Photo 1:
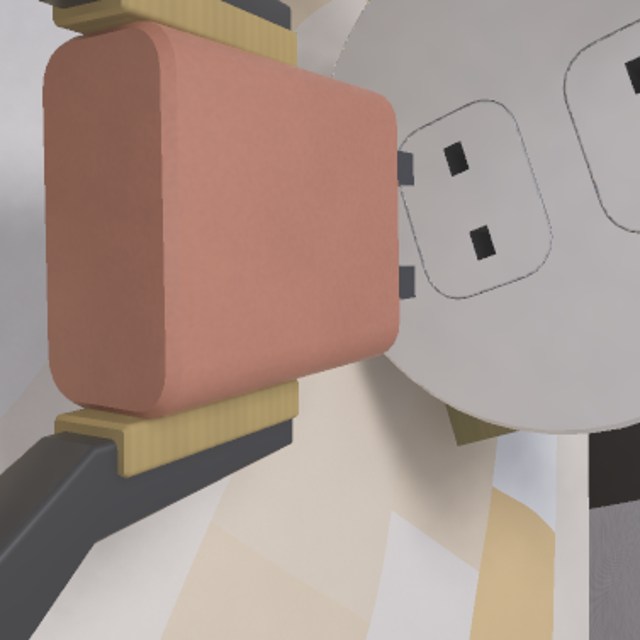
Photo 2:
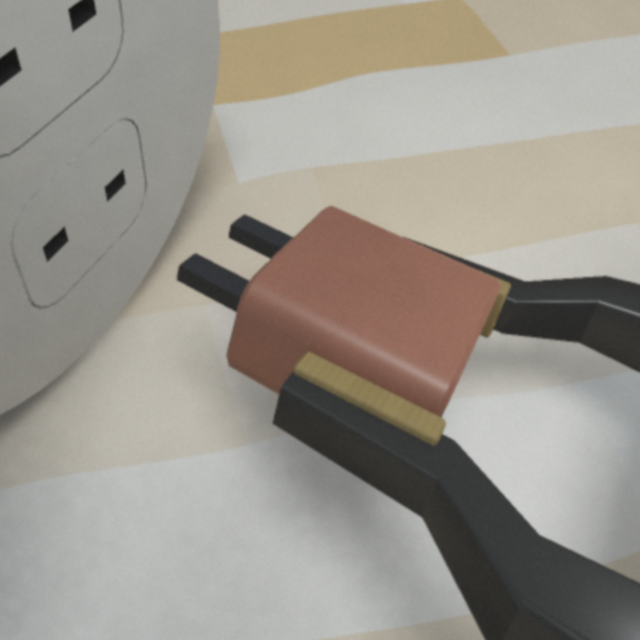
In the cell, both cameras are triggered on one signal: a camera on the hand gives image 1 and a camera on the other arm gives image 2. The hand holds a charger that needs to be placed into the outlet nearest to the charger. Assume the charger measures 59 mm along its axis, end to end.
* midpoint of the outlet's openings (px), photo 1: (469, 200)
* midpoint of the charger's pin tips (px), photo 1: (407, 225)
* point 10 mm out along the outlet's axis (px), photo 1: (448, 198)
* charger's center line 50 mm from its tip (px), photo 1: (172, 222)
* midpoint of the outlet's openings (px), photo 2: (86, 213)
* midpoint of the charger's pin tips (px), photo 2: (210, 244)
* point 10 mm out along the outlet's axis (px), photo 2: (119, 230)
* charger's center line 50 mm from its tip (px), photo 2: (420, 349)
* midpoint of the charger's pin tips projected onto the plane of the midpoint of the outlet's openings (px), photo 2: (105, 194)
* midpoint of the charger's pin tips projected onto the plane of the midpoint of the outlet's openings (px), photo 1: (478, 228)
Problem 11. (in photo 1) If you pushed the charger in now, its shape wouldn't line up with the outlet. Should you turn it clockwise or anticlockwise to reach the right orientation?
Turn it anticlockwise.
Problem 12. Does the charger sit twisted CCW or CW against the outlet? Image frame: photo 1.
It sits twisted 19° CW.
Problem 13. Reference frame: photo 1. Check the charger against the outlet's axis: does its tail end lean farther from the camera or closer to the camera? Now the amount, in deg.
farther, 2 degrees
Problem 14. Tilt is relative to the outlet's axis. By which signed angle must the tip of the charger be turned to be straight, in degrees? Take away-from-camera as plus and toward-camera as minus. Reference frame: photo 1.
+2°
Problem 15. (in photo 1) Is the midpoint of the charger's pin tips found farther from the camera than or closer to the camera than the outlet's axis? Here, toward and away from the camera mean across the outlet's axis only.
closer
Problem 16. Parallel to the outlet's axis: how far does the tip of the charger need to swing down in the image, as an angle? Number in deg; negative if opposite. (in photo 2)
1
